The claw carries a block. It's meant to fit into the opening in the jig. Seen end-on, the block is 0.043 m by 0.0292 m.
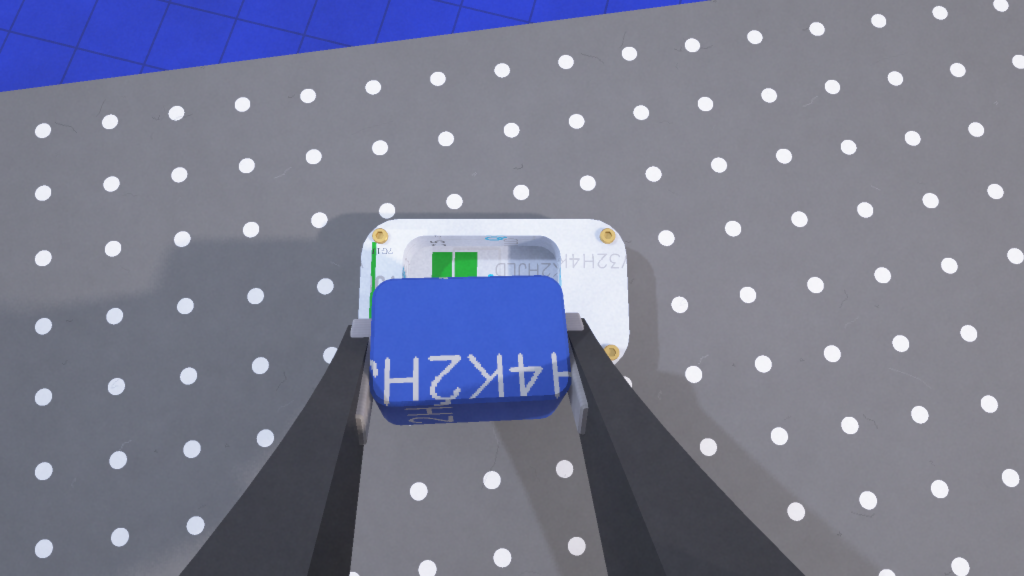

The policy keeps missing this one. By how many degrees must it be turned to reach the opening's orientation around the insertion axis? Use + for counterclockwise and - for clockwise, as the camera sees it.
-3°

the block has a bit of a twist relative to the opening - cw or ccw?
ccw

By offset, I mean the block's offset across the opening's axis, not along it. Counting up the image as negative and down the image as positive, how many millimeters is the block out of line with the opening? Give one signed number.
+23 mm

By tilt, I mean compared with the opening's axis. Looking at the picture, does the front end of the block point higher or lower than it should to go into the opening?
lower

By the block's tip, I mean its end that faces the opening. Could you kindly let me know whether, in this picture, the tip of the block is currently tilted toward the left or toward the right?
The tip is tilted toward the left.

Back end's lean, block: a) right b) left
a

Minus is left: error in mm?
-2 mm
